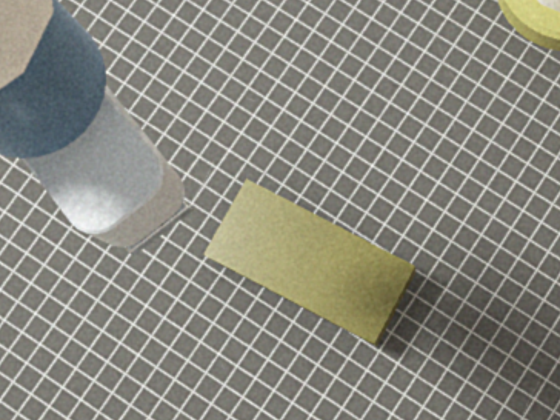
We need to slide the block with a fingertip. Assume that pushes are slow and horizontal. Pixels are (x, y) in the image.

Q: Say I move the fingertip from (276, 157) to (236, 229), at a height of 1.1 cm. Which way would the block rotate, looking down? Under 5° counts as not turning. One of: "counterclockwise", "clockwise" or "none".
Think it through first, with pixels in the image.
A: In the image, it goes mostly down.
The center of mass is at (312, 263).
The push's line passes left of the center of mass.
Pushing down, left of the center of mass, turns it counterclockwise.
Answer: counterclockwise
